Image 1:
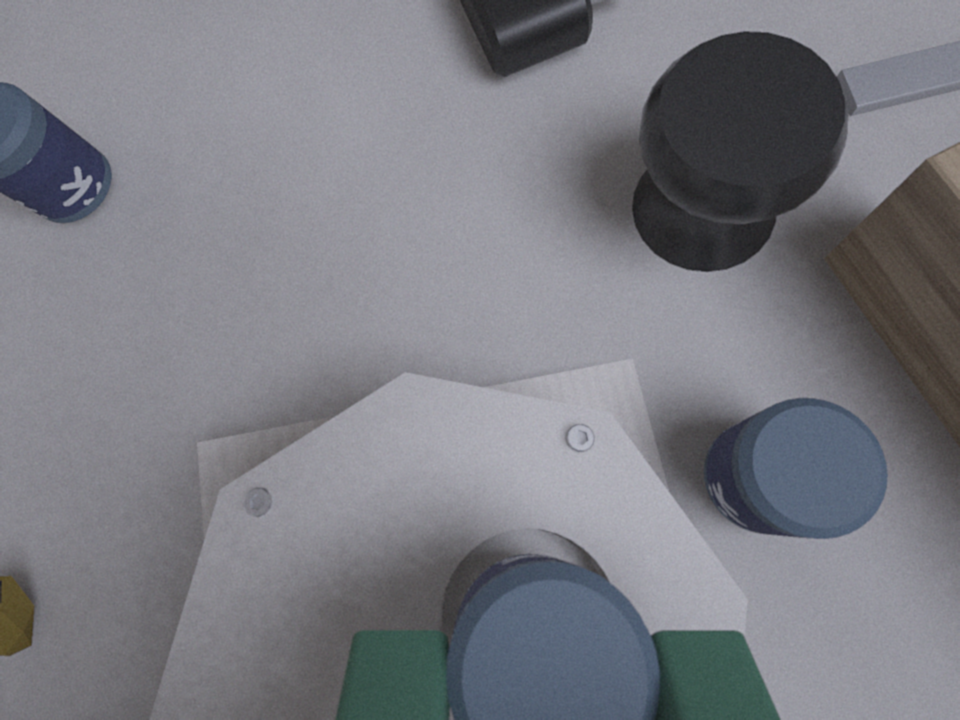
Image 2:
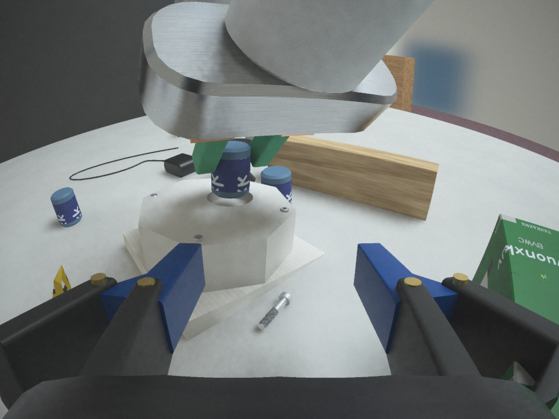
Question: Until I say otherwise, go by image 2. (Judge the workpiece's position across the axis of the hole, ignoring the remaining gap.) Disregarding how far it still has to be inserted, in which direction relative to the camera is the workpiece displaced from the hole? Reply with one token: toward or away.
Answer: toward
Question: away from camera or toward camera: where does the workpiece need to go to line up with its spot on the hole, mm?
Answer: away from camera, 1.1 mm
